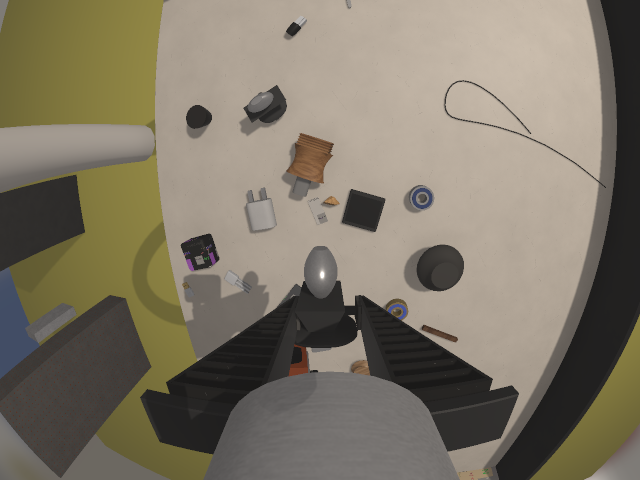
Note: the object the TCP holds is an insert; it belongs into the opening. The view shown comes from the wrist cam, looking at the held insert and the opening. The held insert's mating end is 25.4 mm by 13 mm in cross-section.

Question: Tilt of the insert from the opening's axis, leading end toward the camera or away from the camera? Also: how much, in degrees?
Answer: Toward, 1 degree

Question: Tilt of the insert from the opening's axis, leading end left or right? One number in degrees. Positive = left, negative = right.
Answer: 0

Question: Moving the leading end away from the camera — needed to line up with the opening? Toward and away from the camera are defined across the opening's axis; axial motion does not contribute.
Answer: Yes
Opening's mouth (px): (291, 354)
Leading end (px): (322, 343)
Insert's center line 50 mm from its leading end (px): (320, 272)
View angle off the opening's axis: 58 degrees
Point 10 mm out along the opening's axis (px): (290, 342)
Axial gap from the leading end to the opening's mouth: 11.3 mm
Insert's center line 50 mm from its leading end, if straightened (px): (321, 272)
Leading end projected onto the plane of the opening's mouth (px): (322, 357)
